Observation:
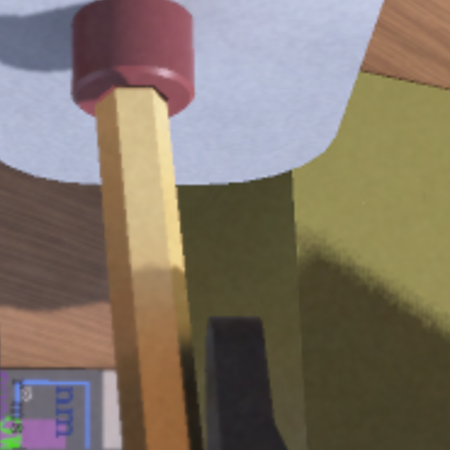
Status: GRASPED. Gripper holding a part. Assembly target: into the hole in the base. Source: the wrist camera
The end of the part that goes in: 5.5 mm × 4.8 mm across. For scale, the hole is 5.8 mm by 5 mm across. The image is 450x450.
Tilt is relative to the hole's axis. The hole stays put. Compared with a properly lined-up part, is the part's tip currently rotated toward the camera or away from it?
The tip is rotated 5.0° away from the camera.
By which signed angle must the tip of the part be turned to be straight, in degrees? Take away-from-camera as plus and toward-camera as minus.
-5.0°
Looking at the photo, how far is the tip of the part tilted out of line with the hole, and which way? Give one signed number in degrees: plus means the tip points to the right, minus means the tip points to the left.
-4.2°
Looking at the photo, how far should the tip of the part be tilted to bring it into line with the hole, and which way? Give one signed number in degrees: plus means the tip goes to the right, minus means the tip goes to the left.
4.2°
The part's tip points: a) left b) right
a
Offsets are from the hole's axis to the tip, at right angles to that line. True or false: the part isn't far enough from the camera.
True
